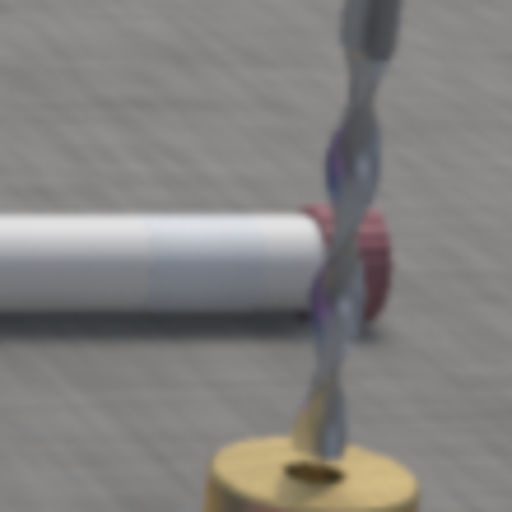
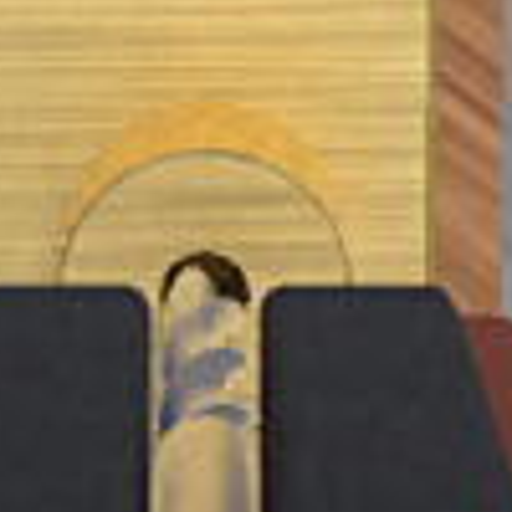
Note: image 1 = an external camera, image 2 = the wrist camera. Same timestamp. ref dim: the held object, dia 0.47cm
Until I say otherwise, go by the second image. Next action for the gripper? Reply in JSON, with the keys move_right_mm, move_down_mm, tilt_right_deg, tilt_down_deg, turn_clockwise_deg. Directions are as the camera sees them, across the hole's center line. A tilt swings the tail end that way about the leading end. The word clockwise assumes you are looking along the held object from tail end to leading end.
{"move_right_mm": 0.0, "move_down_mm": 0.0, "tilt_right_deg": 0, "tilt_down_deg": 0, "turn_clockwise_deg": 0}
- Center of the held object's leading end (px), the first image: (317, 454)
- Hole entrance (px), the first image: (314, 473)
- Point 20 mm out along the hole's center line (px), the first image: (342, 246)
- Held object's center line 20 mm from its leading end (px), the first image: (345, 226)
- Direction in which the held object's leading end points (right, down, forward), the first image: [-0.10, 0.95, 0.30]
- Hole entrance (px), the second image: (204, 296)
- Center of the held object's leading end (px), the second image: (204, 302)
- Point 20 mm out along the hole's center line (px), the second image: (204, 377)
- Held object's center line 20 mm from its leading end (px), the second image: (204, 385)
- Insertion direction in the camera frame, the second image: [0.00, -0.25, 0.97]
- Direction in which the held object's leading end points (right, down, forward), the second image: [0.00, -0.25, 0.97]
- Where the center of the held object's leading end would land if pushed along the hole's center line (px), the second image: (204, 296)
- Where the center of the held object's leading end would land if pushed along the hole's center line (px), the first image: (314, 473)
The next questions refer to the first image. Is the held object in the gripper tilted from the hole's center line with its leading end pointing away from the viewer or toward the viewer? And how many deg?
0°
